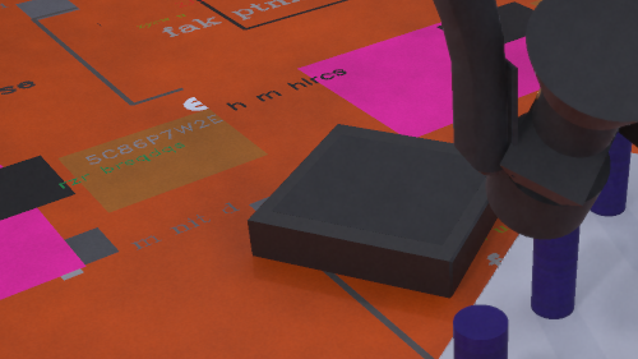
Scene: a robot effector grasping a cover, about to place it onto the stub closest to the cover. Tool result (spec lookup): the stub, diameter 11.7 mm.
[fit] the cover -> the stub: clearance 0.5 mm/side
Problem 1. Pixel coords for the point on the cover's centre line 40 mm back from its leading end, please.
(597, 73)
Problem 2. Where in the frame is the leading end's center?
(537, 192)
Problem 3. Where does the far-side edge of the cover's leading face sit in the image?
(543, 148)
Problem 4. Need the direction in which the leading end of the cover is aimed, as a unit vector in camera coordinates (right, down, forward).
[-0.17, 0.47, 0.87]
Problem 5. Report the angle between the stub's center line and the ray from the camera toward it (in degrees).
50.5 degrees
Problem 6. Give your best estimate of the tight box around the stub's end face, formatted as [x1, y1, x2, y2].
[453, 304, 508, 340]
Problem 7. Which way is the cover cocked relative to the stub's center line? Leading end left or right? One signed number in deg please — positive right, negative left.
-12.0
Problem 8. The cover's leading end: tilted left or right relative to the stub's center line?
left
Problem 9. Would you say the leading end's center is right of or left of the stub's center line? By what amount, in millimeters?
right, 10.9 mm
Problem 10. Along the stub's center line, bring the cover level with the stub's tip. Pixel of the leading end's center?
(532, 310)
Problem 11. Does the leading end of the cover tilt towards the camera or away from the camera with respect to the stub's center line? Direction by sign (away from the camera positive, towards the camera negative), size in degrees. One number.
27.6
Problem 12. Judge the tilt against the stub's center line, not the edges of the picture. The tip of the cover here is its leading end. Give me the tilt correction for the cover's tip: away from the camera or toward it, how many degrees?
Toward the camera, 27.6°
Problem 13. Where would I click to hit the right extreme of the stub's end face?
(508, 322)
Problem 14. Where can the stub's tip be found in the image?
(480, 321)
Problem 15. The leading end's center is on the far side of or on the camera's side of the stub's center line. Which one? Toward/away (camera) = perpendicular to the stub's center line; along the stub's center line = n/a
far side
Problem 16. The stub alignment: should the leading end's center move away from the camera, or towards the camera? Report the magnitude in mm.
towards, 4.3 mm
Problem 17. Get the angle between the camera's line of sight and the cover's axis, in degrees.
32.9 degrees
